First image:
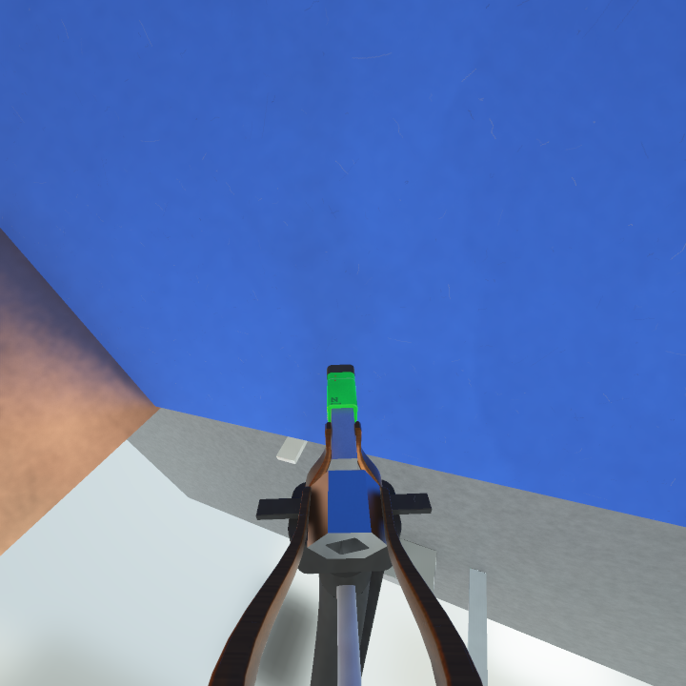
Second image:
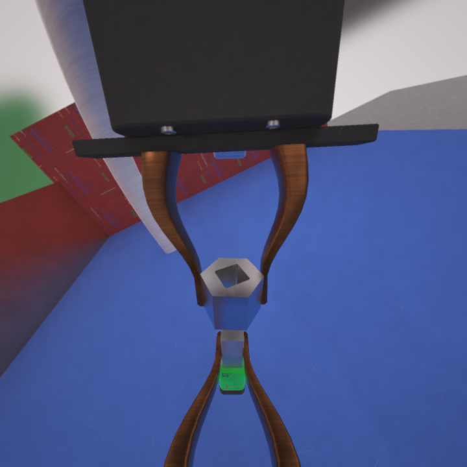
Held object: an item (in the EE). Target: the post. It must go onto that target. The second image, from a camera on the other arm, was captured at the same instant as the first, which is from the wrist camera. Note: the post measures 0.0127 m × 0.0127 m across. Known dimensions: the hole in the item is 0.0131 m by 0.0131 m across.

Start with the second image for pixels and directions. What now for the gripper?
Turn the item 27 degrees clockwise, as seen from its back end. Move the item 5.4 mm closer to the camera. Then slide it straight on.
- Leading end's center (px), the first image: (345, 485)
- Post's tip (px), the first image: (344, 465)
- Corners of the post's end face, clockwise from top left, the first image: (331, 459), (357, 458), (356, 471), (332, 472)
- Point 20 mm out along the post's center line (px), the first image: (346, 508)
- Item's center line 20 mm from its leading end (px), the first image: (347, 536)
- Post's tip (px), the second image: (232, 329)
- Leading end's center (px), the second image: (231, 307)
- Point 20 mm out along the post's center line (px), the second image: (232, 306)
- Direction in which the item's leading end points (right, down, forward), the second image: [0.00, 0.86, 0.51]
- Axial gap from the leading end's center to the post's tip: 12.2 mm
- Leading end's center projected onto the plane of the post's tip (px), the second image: (231, 320)
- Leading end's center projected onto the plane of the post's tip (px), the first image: (344, 459)
